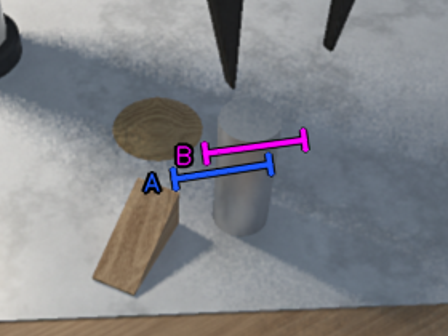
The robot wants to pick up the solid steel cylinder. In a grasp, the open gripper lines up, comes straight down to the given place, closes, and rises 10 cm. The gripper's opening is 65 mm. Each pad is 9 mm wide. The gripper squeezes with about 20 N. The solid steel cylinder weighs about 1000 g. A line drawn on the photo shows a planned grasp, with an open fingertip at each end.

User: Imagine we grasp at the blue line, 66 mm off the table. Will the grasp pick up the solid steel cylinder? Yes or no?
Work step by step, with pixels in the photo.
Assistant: Open fingertips: [174, 179] and [269, 164]
Way in: a finger hits the solid steel cylinder at [273, 126].
Answer: No
